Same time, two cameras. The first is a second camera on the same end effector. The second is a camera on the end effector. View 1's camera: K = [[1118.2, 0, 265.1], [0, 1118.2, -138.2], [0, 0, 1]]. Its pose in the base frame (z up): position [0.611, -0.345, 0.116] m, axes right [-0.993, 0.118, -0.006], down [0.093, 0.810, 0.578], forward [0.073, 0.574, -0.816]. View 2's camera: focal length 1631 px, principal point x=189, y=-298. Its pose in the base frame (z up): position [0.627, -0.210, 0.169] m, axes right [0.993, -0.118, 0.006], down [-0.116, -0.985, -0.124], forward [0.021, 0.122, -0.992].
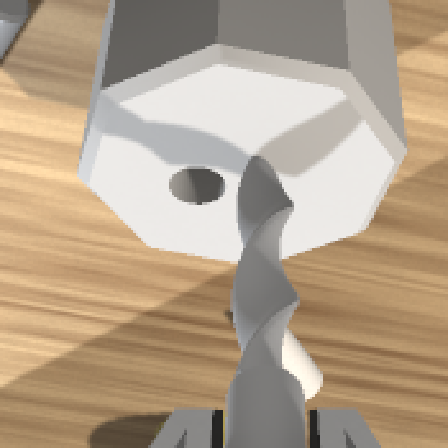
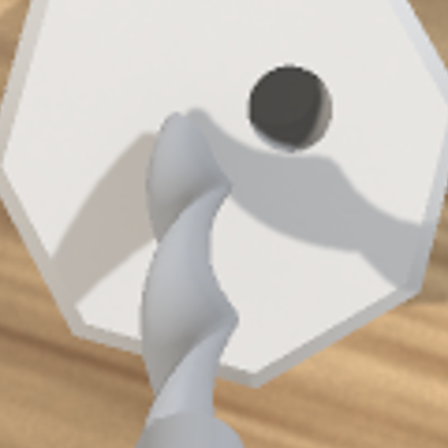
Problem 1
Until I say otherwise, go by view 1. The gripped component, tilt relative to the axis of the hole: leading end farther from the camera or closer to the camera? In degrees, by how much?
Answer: Farther, 21 degrees

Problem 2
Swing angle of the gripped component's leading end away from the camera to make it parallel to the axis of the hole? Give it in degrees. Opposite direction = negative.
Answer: -21

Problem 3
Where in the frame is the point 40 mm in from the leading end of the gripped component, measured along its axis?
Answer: x=265, y=403

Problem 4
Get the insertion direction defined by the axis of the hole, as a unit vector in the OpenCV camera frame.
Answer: [0.01, -0.58, 0.82]

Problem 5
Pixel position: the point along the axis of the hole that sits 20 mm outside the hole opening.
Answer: x=187, y=327

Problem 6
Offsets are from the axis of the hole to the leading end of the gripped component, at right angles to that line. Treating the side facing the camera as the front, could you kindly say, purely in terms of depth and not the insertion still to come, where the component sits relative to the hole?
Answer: In front of it

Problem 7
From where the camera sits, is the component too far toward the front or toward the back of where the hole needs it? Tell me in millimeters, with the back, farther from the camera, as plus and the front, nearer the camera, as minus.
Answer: -3.4 mm

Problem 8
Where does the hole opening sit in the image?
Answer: x=197, y=185

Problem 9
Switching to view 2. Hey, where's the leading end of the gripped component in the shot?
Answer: x=189, y=146

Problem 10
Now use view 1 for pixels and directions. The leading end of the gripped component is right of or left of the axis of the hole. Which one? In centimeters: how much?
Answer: Right, 0.87 cm

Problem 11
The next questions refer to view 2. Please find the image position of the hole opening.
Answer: x=290, y=108

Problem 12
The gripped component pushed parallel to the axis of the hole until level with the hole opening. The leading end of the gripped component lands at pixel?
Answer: x=189, y=144

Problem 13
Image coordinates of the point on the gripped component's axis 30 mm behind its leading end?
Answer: x=189, y=367

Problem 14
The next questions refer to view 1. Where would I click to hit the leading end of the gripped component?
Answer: x=265, y=179

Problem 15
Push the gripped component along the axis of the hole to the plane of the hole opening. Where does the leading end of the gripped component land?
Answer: x=265, y=170

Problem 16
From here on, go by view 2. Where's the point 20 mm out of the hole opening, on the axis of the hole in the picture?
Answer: x=307, y=141

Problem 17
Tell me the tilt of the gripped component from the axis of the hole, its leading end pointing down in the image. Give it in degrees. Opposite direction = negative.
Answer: -21
